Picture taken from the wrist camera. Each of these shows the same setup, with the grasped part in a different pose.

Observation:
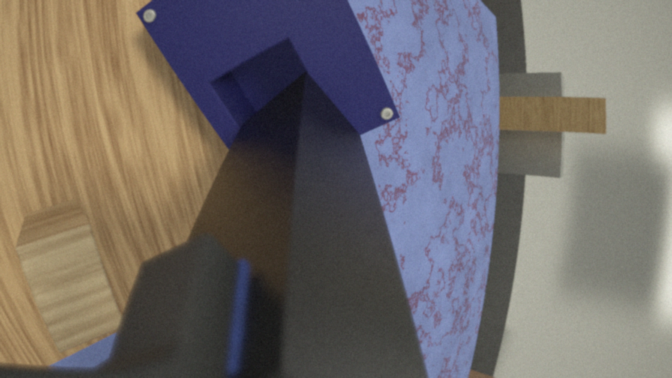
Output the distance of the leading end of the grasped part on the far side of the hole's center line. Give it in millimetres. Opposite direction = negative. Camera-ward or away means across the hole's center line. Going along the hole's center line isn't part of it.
10
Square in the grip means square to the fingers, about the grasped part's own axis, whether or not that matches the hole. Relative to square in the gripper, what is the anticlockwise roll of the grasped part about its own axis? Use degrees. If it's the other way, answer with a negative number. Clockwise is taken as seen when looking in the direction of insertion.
12
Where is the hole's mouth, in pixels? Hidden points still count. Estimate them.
(269, 98)
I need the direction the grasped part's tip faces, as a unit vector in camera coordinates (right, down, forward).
[-0.06, -0.52, 0.85]

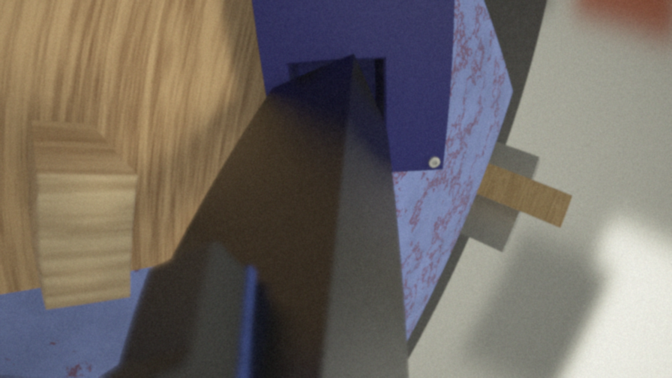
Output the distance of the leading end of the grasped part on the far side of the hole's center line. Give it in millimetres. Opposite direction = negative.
0
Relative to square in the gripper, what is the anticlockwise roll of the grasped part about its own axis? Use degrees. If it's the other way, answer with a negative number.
-1
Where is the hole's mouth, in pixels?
(338, 105)
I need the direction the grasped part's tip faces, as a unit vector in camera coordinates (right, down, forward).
[0.07, -0.59, 0.80]

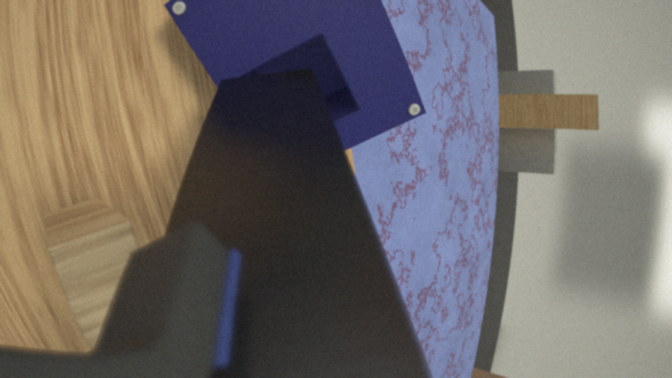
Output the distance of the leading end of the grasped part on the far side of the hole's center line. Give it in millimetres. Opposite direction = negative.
6
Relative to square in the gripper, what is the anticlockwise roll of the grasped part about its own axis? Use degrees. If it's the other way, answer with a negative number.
-23
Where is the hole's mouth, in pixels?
(300, 94)
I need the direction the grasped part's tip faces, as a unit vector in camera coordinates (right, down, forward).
[-0.17, -0.57, 0.81]

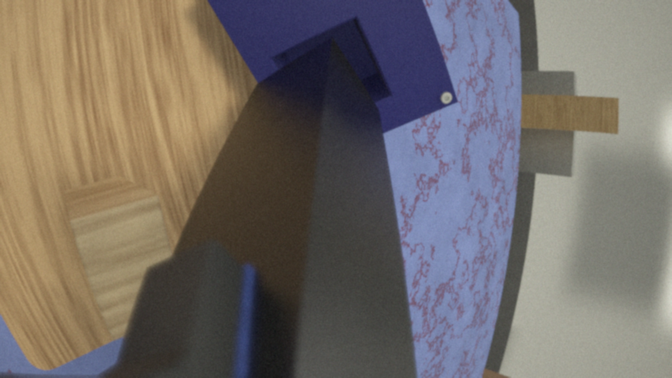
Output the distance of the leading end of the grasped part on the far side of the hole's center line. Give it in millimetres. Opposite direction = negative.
4
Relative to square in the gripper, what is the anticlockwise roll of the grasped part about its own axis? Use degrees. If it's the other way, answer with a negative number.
7
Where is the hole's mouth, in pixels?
(333, 77)
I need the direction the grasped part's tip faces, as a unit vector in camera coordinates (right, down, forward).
[0.02, -0.63, 0.77]

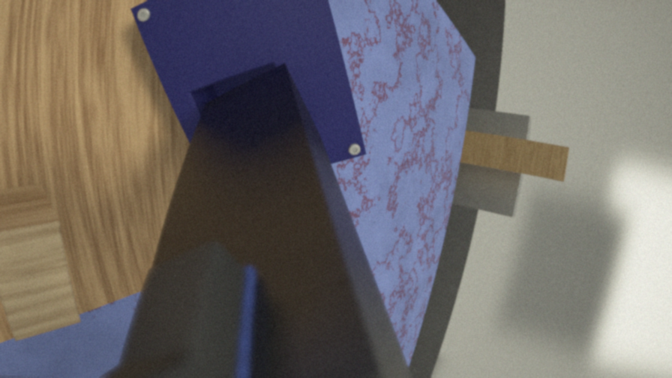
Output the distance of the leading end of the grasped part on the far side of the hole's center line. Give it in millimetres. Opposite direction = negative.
-5
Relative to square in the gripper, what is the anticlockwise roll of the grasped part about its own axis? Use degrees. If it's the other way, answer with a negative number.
-4
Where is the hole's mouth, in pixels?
(245, 117)
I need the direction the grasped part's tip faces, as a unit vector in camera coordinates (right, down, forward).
[-0.20, -0.55, 0.81]

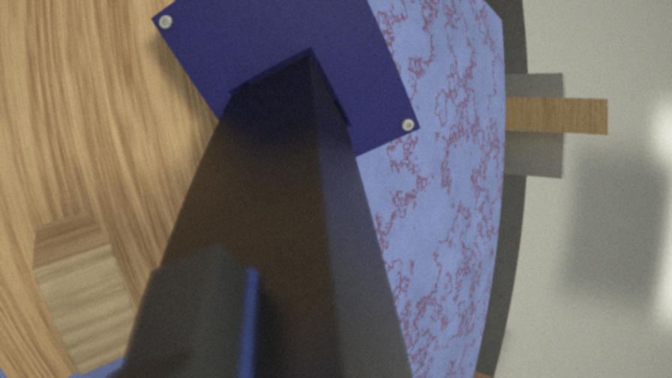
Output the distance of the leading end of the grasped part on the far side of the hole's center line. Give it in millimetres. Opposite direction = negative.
0
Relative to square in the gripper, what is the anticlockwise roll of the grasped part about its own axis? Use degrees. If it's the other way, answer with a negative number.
0
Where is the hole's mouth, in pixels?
(290, 109)
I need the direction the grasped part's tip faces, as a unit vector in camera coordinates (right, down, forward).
[-0.09, -0.58, 0.81]

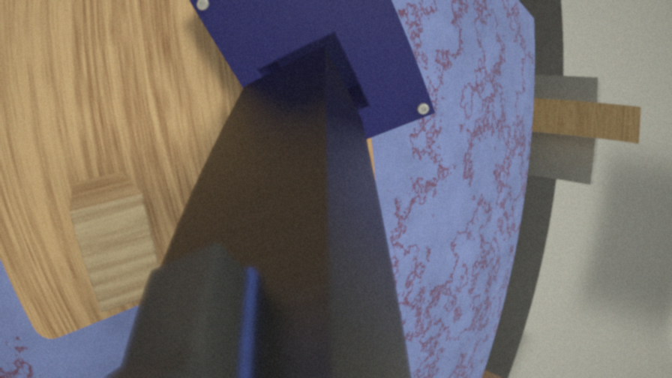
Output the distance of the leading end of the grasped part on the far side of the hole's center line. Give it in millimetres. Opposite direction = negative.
0
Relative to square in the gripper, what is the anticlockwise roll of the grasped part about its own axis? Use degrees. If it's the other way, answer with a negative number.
0
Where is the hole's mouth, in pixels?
(313, 88)
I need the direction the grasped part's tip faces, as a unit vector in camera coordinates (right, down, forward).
[-0.03, -0.61, 0.79]

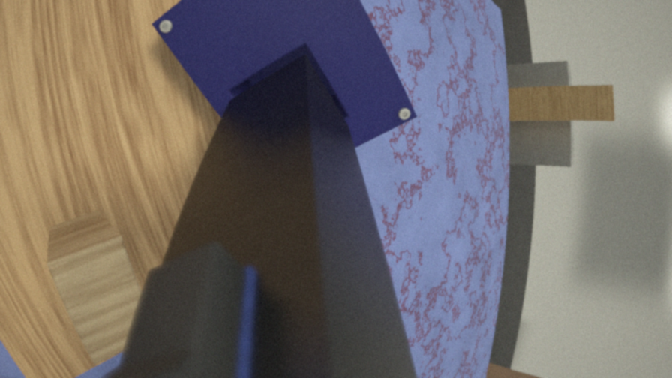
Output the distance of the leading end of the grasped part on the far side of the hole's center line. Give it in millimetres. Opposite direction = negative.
0
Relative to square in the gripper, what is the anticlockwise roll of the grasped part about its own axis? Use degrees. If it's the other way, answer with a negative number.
3
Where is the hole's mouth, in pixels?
(289, 103)
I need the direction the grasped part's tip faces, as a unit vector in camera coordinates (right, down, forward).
[-0.09, -0.58, 0.81]
